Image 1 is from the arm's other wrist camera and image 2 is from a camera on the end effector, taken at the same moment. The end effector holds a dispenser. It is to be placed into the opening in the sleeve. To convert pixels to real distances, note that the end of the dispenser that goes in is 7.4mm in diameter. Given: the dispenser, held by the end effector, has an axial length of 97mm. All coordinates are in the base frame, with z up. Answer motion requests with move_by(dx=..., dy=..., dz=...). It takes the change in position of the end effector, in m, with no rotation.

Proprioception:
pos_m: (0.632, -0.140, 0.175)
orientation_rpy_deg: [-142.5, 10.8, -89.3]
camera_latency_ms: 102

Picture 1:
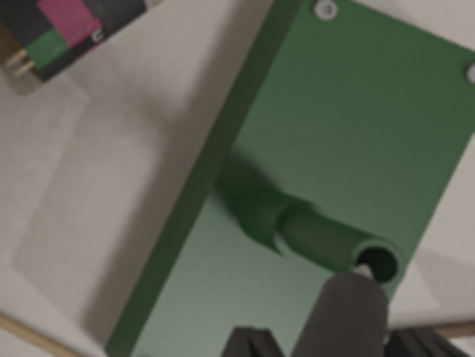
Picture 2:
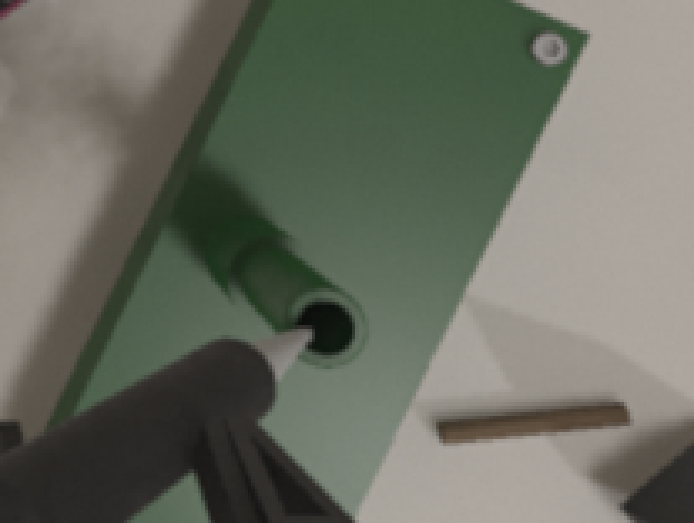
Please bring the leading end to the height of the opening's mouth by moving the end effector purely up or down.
move_by(dx=0.000, dy=0.000, dz=0.000)
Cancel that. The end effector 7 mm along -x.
move_by(dx=-0.007, dy=0.000, dz=0.000)
